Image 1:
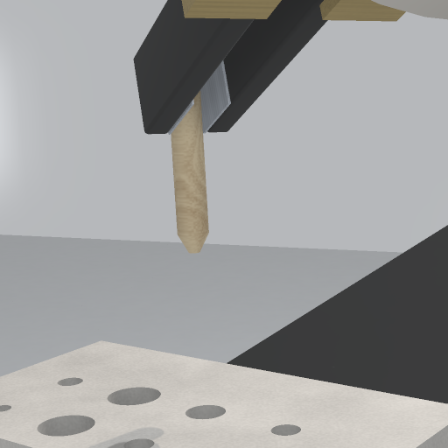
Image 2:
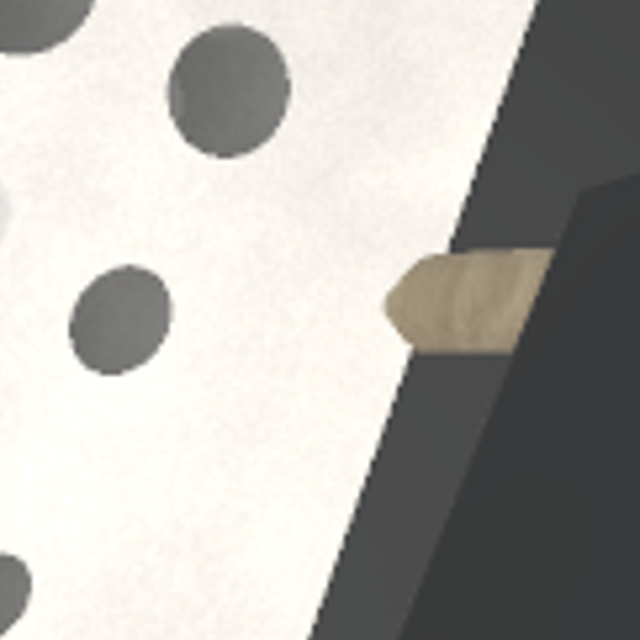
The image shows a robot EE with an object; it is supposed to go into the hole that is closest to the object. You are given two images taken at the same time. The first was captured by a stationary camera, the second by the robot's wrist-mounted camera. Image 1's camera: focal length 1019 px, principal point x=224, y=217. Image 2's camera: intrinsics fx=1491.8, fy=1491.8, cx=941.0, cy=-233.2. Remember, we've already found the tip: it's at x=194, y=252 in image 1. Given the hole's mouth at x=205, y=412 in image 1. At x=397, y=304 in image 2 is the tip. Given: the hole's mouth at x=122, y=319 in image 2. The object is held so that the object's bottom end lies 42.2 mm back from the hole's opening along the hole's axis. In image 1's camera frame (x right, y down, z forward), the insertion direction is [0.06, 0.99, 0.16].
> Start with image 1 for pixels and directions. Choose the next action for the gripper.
It's lined up and straight, so slide it straight in.
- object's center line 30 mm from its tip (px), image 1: x=186, y=133
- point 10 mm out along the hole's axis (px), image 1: x=203, y=374
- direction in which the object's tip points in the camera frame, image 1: [0.06, 0.99, 0.16]
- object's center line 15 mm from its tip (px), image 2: x=515, y=300
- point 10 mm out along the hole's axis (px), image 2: x=178, y=318
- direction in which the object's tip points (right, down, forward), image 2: [-0.84, 0.21, 0.51]
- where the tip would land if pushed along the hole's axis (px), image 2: x=128, y=313
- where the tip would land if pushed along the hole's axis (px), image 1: x=204, y=411
